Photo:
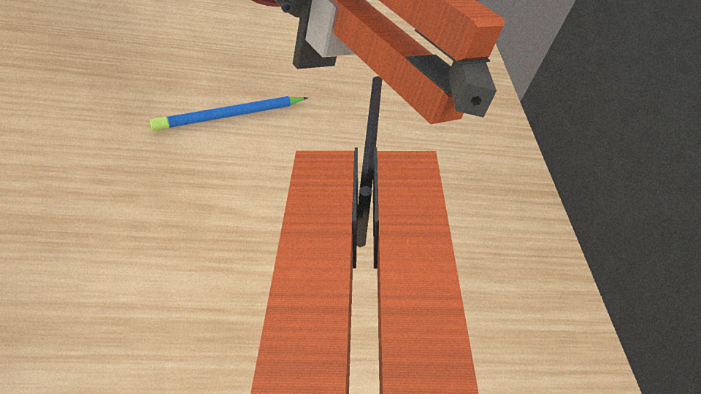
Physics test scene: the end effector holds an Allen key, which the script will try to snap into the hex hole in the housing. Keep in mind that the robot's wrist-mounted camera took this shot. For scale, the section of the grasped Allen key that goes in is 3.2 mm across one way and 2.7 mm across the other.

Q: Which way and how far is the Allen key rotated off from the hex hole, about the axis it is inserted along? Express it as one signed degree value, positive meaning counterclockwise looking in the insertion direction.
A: +10°

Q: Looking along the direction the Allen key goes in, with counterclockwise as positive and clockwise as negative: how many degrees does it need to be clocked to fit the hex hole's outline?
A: -10°

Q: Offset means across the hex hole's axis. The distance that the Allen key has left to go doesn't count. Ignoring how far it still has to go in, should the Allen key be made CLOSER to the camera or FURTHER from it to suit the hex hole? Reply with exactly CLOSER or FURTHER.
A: FURTHER

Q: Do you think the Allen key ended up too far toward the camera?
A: Yes

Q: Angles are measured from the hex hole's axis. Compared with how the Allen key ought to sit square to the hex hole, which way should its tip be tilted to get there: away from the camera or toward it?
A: Away from the camera

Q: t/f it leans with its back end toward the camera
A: false

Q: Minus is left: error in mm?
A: -27 mm

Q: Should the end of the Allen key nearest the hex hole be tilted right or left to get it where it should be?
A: left

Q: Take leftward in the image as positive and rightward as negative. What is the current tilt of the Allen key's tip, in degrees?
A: -4°

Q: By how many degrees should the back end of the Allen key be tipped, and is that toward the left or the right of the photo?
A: 4°, toward the right.
